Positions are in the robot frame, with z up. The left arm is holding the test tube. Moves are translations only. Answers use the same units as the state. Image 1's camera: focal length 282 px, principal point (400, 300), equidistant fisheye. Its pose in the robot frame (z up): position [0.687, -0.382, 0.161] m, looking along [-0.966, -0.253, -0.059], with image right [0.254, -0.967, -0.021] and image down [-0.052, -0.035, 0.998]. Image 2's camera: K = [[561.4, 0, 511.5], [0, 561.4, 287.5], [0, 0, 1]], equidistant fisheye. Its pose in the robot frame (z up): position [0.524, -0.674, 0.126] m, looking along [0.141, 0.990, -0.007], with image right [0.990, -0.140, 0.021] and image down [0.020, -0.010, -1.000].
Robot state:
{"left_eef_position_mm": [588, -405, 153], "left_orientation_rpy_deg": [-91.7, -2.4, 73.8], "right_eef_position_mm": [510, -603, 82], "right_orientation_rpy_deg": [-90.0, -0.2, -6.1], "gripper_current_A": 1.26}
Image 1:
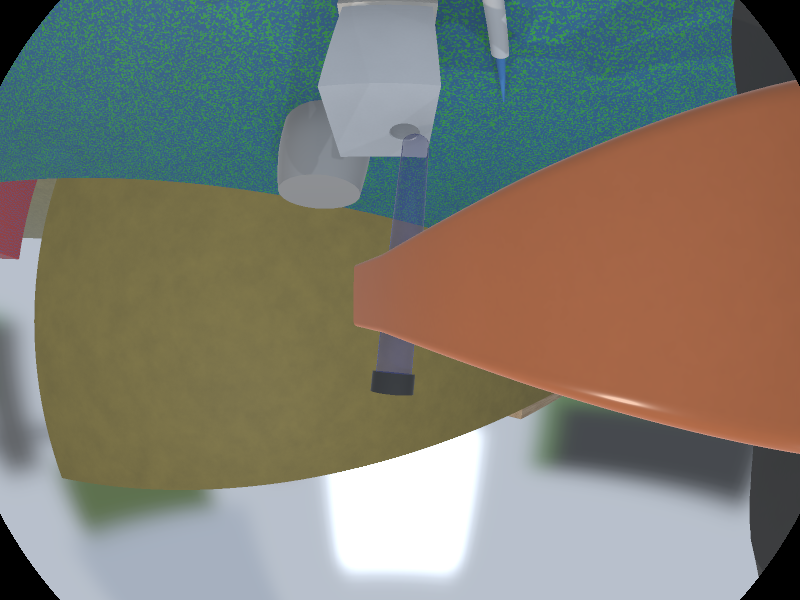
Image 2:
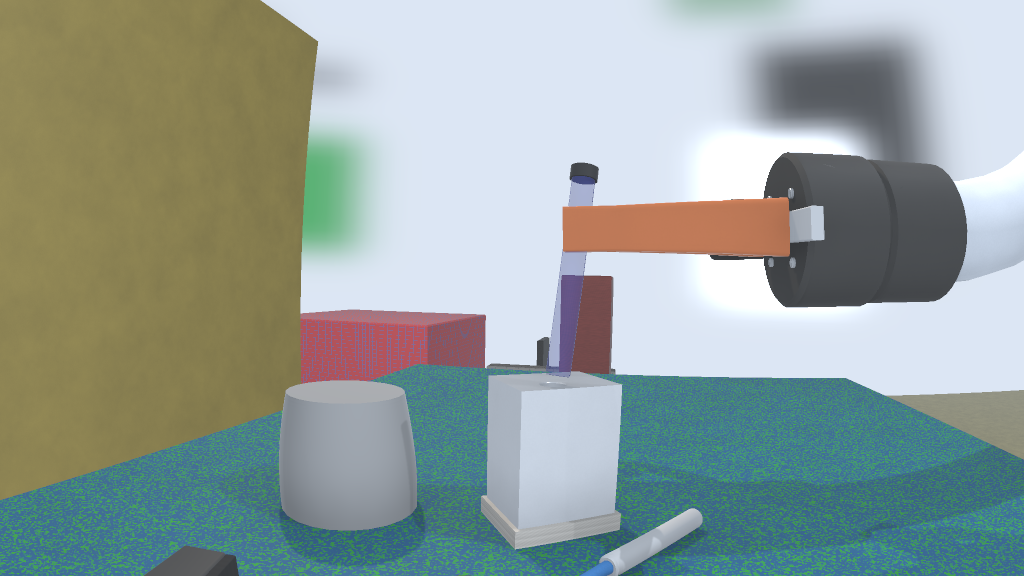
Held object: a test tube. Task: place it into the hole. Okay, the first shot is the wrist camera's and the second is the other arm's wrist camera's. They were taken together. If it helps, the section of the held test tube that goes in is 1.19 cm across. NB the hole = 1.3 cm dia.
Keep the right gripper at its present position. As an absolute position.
[510, -603, 82]
